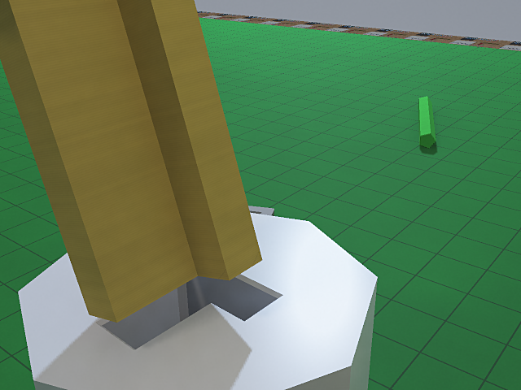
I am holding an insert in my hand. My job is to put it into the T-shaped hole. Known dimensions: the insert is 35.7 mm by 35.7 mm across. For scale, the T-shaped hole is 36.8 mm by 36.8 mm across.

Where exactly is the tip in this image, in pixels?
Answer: (163, 284)

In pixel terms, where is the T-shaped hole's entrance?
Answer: (177, 299)

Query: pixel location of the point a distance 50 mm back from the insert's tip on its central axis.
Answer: (101, 85)

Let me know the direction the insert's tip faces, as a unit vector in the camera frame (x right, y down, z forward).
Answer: [0.24, 0.94, 0.23]

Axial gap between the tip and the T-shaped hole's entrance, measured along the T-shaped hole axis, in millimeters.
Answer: 7 mm

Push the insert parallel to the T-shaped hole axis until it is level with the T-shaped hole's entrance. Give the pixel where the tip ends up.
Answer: (165, 306)

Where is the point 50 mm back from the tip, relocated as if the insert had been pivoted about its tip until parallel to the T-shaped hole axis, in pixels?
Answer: (143, 84)

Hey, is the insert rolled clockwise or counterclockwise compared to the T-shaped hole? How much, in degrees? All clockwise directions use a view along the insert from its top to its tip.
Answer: 0 degrees

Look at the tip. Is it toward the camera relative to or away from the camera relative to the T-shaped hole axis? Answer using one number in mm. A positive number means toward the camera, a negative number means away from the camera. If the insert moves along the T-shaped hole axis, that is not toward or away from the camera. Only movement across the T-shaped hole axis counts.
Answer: 3

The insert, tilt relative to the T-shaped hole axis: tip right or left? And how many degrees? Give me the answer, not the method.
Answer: Right, 11 degrees

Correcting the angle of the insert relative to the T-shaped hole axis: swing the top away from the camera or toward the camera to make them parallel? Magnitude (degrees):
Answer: Toward, 14 degrees

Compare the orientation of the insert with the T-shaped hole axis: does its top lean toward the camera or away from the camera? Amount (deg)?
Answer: Away, 14 degrees

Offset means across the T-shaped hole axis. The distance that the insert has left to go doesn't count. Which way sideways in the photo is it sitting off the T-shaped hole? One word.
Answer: left

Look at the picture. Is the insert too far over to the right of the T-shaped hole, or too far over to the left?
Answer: left

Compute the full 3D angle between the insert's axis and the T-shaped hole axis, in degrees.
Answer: 17 degrees
